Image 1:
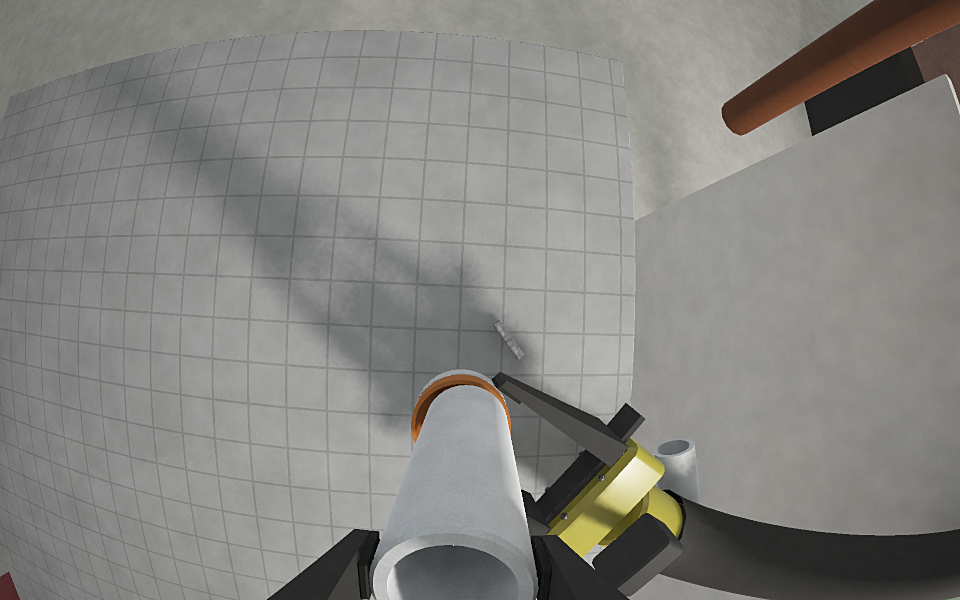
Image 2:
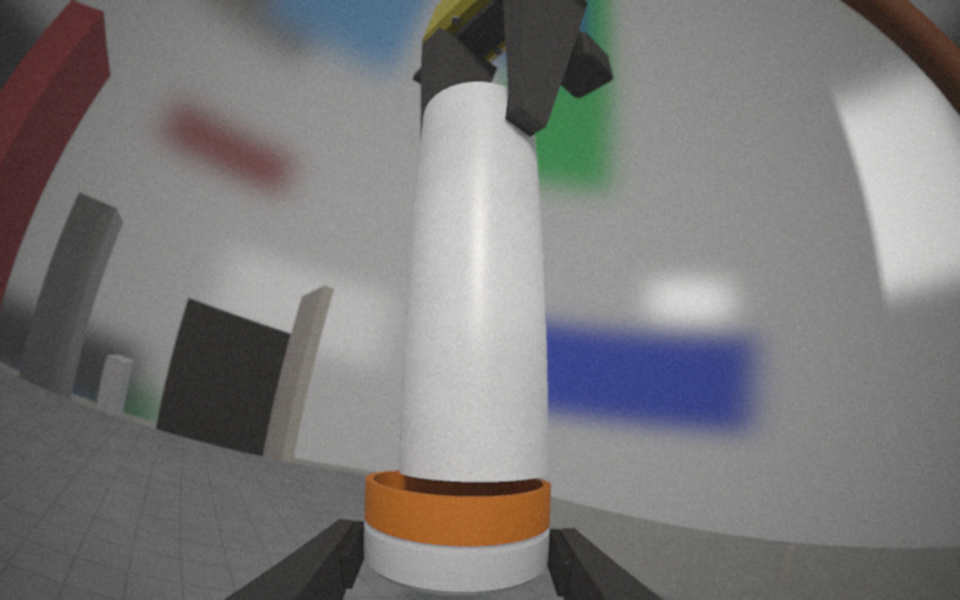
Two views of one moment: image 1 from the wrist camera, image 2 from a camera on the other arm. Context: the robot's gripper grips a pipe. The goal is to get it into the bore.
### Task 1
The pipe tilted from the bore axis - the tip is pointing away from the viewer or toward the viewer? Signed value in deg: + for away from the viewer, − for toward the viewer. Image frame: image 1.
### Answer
0

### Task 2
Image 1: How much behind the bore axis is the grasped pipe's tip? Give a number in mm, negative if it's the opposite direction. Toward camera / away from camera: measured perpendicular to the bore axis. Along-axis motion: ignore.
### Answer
-2.9

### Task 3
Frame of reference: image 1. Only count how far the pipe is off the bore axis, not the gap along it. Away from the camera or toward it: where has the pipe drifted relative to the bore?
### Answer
Toward it

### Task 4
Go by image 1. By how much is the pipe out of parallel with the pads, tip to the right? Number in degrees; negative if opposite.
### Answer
2

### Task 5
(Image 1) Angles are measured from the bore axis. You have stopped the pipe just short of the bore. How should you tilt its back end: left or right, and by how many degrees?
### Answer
Right, 2°

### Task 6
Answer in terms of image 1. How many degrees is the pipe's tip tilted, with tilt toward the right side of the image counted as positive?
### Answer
2°

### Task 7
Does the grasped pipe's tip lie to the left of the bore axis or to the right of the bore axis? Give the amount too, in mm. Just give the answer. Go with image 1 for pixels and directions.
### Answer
Right, 2.7 mm

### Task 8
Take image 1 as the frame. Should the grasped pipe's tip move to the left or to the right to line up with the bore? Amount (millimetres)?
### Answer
Left, 2.7 mm

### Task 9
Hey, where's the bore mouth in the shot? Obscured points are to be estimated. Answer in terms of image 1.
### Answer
(461, 427)

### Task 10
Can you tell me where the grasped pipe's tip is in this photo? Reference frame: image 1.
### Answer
(466, 424)

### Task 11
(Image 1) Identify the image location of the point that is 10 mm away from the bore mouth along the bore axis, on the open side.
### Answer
(460, 435)

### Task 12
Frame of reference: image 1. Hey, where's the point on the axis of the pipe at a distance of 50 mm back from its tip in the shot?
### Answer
(462, 470)

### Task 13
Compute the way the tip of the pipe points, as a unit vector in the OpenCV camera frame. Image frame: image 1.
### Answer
[0.00, -0.06, 1.00]

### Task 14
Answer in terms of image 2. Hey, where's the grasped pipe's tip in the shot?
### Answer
(473, 473)

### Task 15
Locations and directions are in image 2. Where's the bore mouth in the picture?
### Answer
(458, 481)

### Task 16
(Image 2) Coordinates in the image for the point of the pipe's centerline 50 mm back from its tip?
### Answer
(475, 296)

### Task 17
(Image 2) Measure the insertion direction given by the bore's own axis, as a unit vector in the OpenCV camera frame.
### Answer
[-0.03, 0.96, -0.28]

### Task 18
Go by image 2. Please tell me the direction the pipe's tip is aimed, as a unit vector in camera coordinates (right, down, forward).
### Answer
[-0.01, 0.95, -0.31]

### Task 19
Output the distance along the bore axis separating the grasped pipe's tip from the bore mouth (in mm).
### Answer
2.5 mm

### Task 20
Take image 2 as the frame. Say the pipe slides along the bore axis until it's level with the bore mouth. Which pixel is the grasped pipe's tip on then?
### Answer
(473, 482)

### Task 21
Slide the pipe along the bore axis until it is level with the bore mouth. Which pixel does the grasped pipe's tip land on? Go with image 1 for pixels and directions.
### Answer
(466, 422)
